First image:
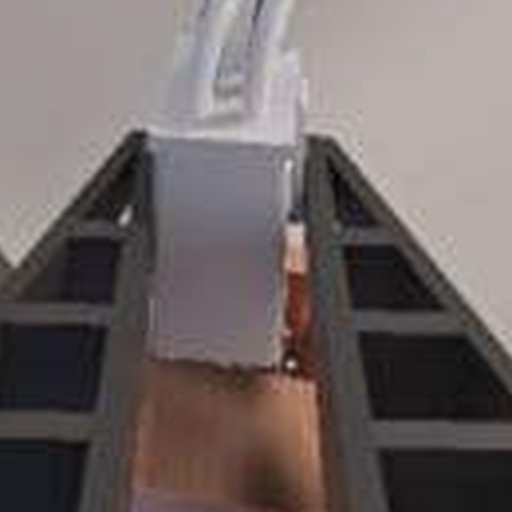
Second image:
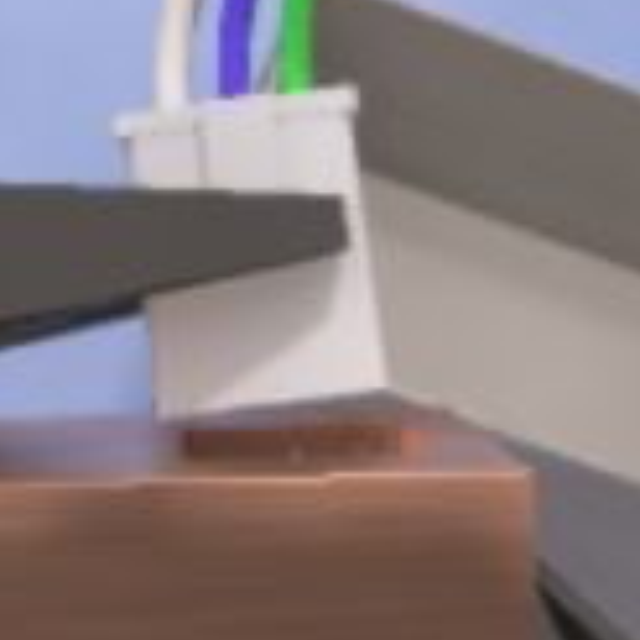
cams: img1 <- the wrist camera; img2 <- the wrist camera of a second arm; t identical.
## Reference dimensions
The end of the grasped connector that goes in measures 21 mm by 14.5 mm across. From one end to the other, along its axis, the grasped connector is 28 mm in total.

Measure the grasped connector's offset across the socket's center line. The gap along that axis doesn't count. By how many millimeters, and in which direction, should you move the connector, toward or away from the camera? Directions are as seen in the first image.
2.7 mm away from the camera

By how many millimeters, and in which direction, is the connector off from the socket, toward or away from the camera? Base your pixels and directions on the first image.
2.7 mm toward the camera

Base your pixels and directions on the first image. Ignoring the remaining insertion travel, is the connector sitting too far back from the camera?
No.

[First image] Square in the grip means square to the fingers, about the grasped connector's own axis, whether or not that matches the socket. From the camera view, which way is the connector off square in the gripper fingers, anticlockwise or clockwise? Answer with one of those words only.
clockwise

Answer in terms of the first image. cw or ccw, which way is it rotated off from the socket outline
cw

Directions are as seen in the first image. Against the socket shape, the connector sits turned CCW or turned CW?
CW

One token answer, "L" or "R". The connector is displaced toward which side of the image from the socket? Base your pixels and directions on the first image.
L

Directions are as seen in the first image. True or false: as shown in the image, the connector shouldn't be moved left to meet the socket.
True

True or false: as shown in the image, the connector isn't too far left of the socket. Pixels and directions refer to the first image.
False

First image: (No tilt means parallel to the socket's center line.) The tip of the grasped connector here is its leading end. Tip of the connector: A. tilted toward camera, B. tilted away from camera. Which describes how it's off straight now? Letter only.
B

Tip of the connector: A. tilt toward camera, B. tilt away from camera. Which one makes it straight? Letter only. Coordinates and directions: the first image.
A

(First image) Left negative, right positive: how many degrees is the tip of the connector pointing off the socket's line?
9°

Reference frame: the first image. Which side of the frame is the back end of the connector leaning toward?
Left
